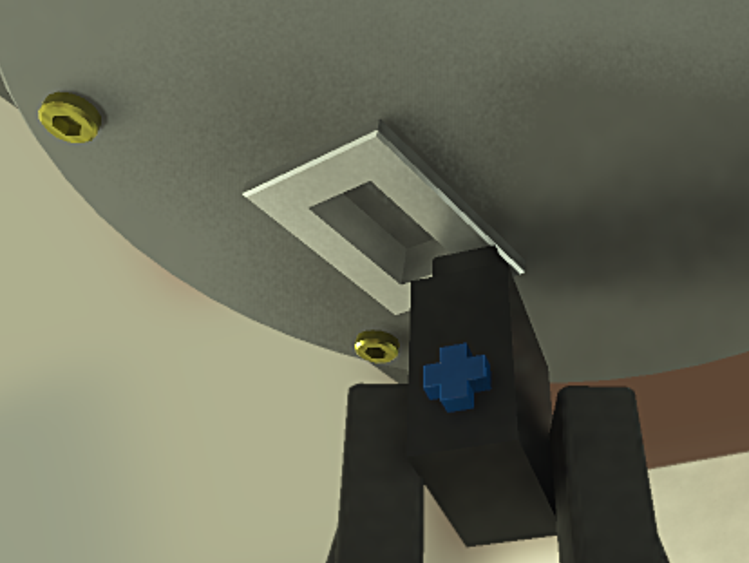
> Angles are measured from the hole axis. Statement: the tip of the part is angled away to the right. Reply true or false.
false
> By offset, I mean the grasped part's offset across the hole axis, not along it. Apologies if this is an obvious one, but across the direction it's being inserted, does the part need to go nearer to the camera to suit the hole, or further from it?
nearer
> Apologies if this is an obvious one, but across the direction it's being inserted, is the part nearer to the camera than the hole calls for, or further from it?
further
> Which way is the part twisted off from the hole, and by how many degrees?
Clockwise, 19°
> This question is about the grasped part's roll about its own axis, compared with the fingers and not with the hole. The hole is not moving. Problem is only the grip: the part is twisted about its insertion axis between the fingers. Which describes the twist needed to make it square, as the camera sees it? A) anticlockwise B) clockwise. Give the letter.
B
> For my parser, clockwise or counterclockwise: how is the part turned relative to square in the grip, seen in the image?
counterclockwise
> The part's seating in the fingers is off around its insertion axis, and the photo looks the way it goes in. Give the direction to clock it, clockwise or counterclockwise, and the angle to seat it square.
clockwise, 18°
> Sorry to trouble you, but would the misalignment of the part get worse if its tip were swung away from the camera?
Yes
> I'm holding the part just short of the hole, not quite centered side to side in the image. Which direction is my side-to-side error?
Rightward.
